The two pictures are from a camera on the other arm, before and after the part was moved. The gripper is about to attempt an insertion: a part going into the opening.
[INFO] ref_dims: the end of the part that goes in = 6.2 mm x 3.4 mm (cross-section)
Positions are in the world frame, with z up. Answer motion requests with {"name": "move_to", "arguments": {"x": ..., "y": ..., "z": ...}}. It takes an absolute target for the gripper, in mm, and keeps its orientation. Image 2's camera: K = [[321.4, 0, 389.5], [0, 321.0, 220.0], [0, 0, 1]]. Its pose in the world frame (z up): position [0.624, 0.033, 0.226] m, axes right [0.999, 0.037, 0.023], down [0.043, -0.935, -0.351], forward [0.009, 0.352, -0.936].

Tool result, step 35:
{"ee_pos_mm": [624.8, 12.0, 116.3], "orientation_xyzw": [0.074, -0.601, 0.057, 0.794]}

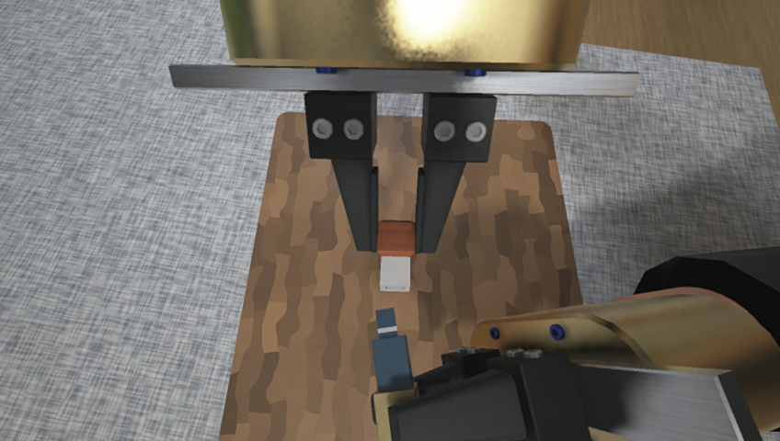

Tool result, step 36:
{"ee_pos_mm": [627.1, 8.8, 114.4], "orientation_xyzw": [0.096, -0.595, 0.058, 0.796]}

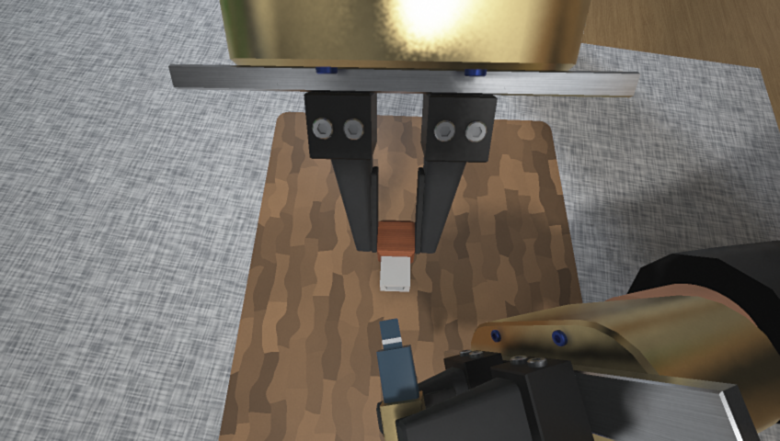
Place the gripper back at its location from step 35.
{"name": "move_to", "arguments": {"x": 624.8, "y": 12.0, "z": 116.3}}
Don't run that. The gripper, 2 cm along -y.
{"name": "move_to", "arguments": {"x": 627.1, "y": -11.2, "z": 114.4}}
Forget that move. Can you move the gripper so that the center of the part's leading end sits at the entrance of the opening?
{"name": "move_to", "arguments": {"x": 628.6, "y": 18.7, "z": 116.6}}
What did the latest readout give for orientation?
[0.096, -0.595, 0.058, 0.796]
